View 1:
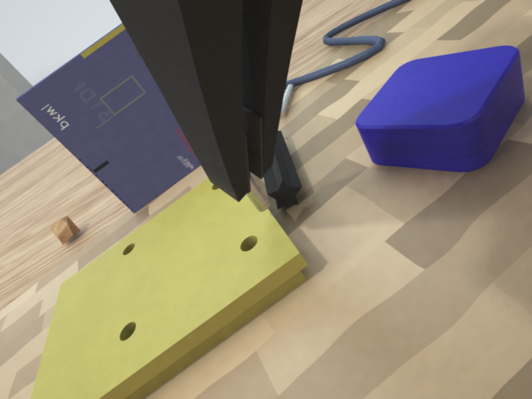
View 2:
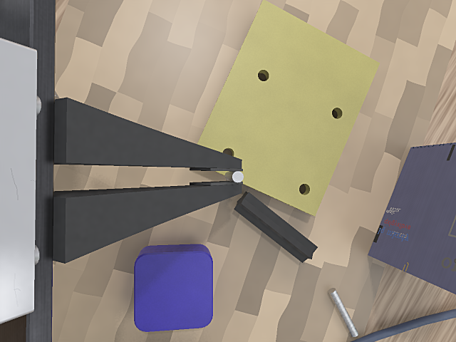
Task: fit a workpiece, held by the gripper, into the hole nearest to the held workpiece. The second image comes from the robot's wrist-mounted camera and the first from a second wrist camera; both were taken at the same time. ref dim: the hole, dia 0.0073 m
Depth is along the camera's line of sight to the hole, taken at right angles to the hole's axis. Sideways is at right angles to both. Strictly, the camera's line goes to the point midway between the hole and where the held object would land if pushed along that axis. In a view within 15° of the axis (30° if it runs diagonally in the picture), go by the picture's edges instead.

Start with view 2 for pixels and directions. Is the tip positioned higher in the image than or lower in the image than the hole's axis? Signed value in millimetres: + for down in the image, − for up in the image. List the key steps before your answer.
Tip at (229, 175), hole at (228, 153)
Gap along the axis ≈ 5.9 mm
Pushed straight in, it lands at (227, 175)
Its miss has a component of 21.8 px down in the image
Scale that way ≈ 1.62 px/mm
Offset = 21.8 / 1.62 = 13.5 mm
So: 13.5
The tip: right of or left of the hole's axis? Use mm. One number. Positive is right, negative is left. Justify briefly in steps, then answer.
Tip at (229, 175), hole at (228, 153)
Gap along the axis ≈ 5.9 mm
Pushed straight in, it lands at (227, 175)
Its miss has a component of 0.4 px left
Scale that way ≈ 1.61 px/mm
Offset = 0.4 / 1.61 = 0.2 mm
So: -0.2
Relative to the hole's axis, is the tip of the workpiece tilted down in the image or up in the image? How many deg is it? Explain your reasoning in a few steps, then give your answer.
Tip at (229, 175)
30 mm back along its center line: (236, 176)
If it were straight, that would be at (238, 176)
The difference has a component of 0.1 px down in the image
At about 1.99 px/mm, that's 0.1 / 1.99 = 0.1 mm
Its tail end leans asin(0.1 / 30) = 0° that way
So: 0 degrees
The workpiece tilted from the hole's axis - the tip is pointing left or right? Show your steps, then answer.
Tip at (229, 175)
30 mm back along its center line: (236, 176)
If it were straight, that would be at (238, 176)
The difference has a component of 2.2 px left
At about 1.96 px/mm, that's 2.2 / 1.96 = 1.1 mm
Its tail end leans asin(1.1 / 30) = 2° that way, so its tip points right
So: right
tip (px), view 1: (263, 206)
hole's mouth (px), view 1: (248, 243)
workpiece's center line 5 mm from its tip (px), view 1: (257, 196)
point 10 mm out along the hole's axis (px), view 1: (234, 225)
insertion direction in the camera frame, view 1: [0.49, 0.69, 0.54]
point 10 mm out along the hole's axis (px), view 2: (230, 152)
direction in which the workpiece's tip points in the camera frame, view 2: [-0.11, 0.00, 0.99]
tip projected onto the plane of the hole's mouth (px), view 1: (271, 216)
